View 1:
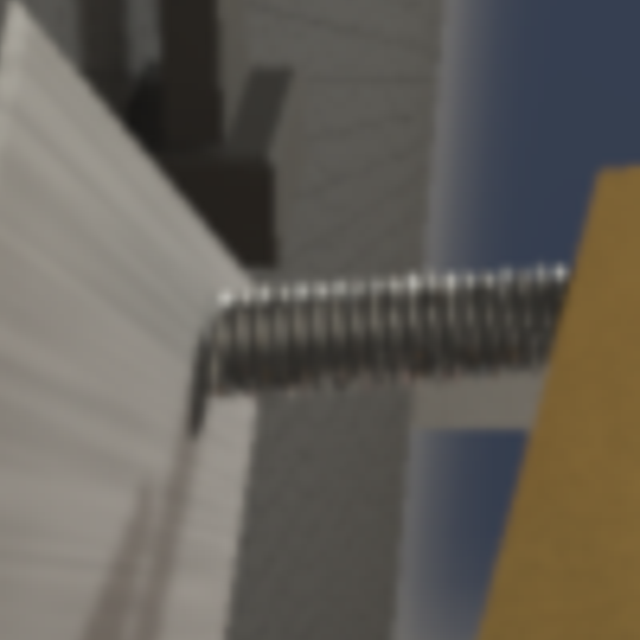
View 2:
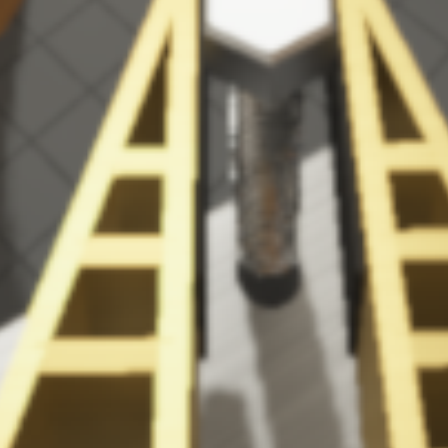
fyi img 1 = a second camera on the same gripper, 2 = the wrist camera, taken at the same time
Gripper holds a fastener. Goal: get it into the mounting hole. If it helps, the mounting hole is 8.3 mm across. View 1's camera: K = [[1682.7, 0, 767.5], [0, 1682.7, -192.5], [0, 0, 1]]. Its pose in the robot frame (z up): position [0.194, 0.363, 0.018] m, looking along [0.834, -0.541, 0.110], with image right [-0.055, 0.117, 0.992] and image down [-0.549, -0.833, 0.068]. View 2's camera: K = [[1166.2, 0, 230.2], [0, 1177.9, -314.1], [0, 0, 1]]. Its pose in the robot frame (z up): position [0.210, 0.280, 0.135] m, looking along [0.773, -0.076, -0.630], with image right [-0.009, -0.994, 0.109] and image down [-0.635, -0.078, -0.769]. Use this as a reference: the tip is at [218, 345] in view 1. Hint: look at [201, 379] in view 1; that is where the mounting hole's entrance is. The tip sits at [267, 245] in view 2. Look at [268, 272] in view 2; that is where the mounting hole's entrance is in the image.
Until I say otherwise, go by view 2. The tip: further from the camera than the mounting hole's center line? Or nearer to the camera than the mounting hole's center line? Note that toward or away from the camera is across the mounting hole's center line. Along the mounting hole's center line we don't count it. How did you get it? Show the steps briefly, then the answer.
View 2: tip at [267, 245], mounting hole at [268, 272]
View 1: tip at [218, 345], mounting hole at [201, 379]
Let g be the gap along the axis, d the offset away from view 2's camera, and s the offset to the right in view 2
s ≈ -1.0 mm
In view 2 it looks 2.7 mm out along the axis: 0.43 g + 0.9 d + 0.01 s = 2.7
In view 1 it looks 0.9 mm out along the axis: 0.98 g + 0.15 d + 0.1 s = 0.9
Solving: g = 0.6 mm, d = 2.7 mm
Answer: Further
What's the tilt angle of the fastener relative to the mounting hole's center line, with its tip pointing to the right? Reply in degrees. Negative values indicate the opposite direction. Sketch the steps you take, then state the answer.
Tip at [267, 245]
30 mm back along its center line: [267, 102]
If it were straight, that would be at [303, 110]
The difference has a component of 37.1 px to the left
At about 9.61 px/mm, that's 37.1 / 9.61 = 3.9 mm
Its tail end leans asin(3.9 / 30) = 7° that way, so its tip points to the right
Answer: 7
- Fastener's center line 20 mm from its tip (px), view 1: [495, 324]
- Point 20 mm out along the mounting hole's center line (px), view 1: [485, 388]
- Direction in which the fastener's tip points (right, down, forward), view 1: [-1.00, 0.05, -0.07]
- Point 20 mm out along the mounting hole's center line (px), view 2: [292, 188]
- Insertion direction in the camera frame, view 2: [-0.11, 0.77, 0.63]
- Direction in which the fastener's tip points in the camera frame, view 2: [0.02, 0.79, 0.61]
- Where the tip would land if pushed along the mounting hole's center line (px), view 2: [266, 247]
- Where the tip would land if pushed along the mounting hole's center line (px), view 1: [210, 344]
